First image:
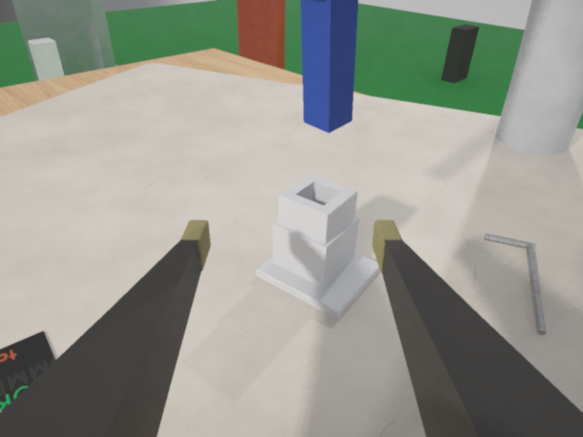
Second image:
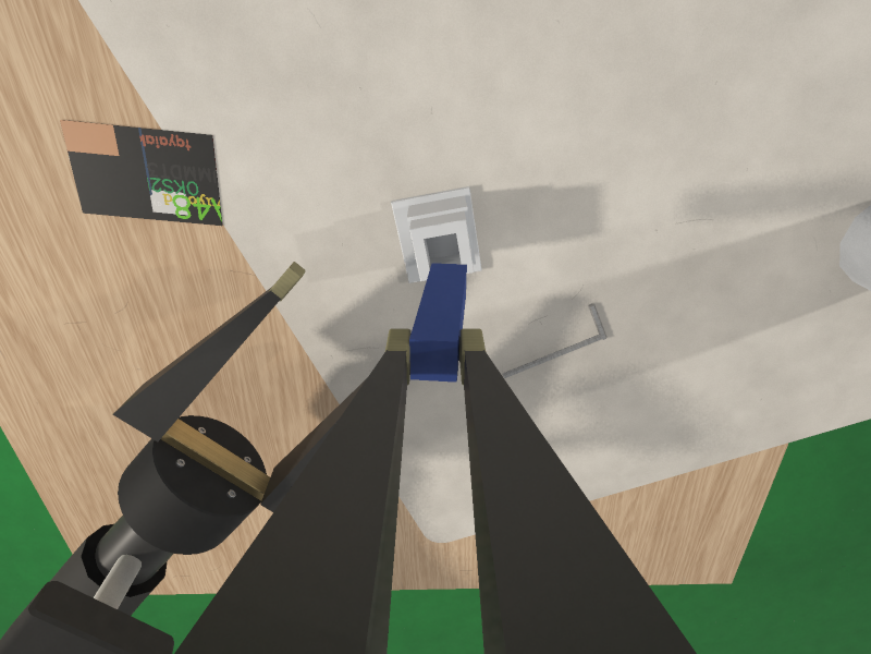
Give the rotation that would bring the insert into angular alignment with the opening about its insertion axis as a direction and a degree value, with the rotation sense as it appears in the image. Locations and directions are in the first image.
anticlockwise 10 deg
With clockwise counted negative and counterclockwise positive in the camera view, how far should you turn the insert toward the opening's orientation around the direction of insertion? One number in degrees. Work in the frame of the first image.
+10°
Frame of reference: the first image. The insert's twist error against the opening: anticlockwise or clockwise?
The twist error is clockwise.
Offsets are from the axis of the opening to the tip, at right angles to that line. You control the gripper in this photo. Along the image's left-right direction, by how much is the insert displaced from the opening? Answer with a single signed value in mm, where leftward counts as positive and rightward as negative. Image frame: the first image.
-2.0 mm
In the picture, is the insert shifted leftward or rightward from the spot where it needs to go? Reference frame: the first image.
It's shifted rightward.
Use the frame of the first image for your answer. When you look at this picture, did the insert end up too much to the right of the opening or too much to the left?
right
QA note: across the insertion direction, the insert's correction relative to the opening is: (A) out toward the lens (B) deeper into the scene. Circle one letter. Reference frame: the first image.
A
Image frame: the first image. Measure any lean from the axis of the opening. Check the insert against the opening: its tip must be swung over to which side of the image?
Left
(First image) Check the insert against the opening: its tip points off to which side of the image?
Right
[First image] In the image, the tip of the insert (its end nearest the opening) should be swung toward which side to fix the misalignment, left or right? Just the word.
left
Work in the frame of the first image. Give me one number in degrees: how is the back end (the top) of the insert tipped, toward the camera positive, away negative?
+5°
